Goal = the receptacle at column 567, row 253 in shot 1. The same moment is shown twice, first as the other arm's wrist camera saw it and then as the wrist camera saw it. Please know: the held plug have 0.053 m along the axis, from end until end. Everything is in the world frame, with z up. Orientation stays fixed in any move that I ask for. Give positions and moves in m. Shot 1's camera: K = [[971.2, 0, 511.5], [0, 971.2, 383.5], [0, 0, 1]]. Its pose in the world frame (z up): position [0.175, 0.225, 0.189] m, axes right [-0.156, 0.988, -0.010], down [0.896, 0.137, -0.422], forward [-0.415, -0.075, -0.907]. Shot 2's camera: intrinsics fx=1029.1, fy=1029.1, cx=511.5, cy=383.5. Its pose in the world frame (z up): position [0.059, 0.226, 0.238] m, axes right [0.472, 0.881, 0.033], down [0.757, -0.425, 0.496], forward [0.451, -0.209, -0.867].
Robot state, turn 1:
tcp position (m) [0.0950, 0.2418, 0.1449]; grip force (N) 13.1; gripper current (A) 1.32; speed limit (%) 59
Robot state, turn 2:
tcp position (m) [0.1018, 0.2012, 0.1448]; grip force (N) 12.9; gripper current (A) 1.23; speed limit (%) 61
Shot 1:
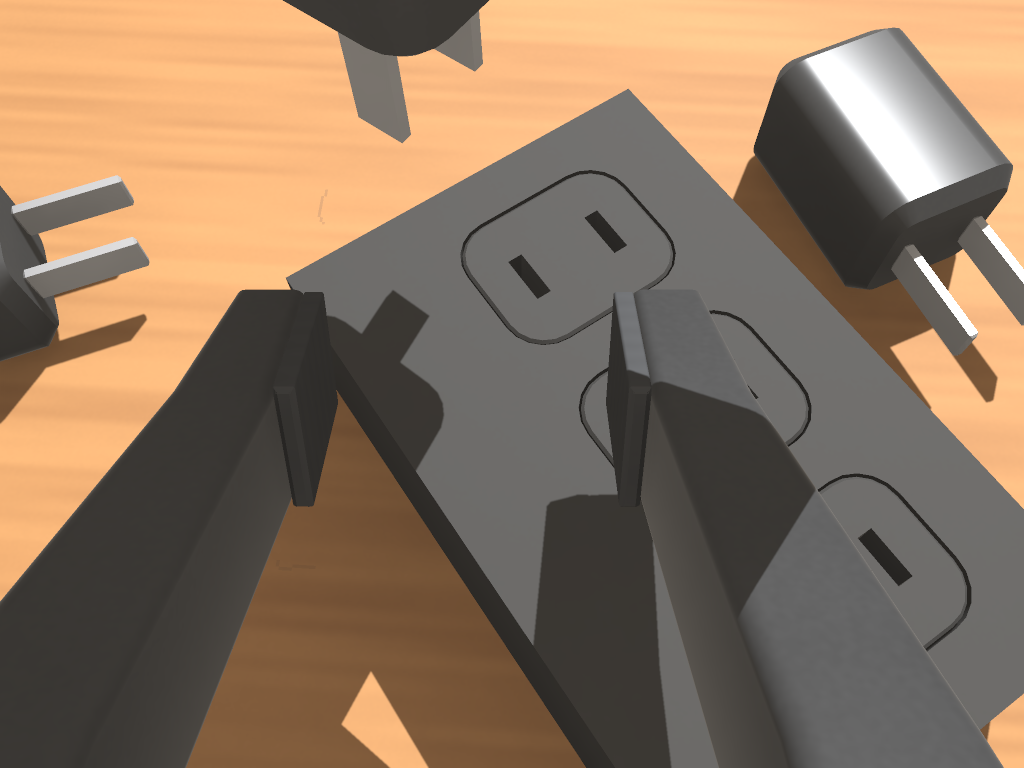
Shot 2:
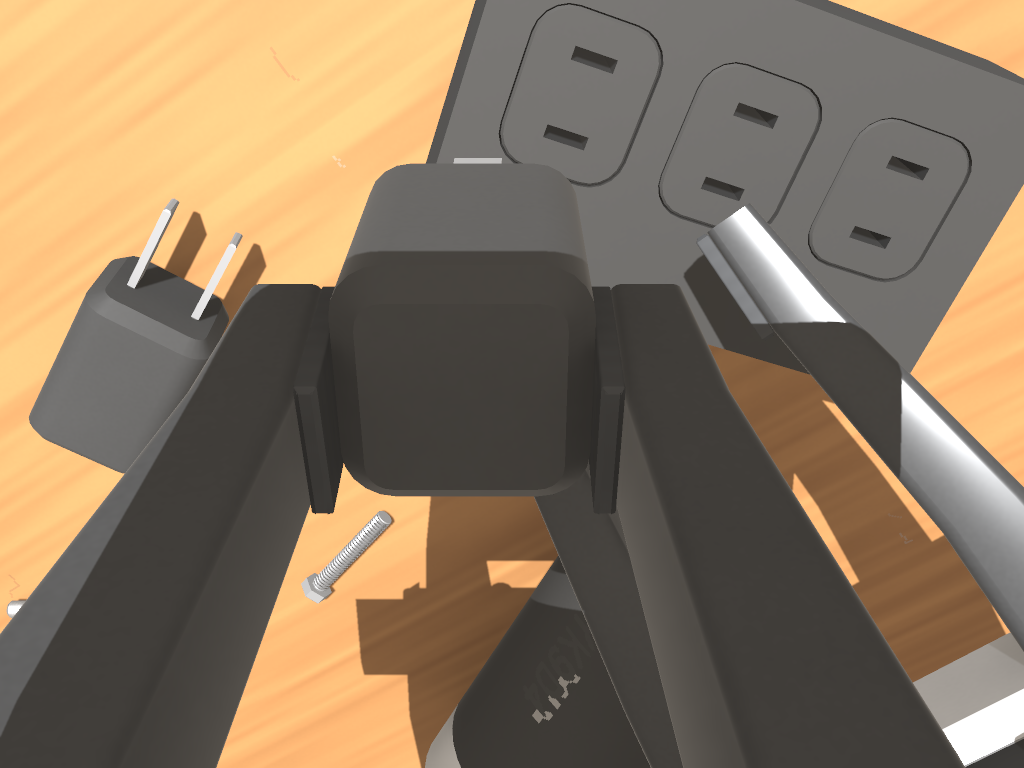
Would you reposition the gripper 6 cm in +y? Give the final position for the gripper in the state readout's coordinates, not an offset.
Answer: [0.1018, 0.2612, 0.1448]
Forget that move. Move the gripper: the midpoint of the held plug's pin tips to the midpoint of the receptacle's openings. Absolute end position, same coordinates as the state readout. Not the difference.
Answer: [0.1027, 0.2189, 0.1172]
